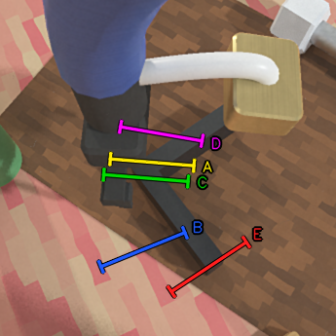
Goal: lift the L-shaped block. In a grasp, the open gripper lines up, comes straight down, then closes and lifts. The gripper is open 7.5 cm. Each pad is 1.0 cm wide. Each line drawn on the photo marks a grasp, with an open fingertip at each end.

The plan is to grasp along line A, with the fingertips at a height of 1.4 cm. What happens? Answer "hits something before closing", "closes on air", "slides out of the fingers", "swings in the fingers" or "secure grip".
secure grip
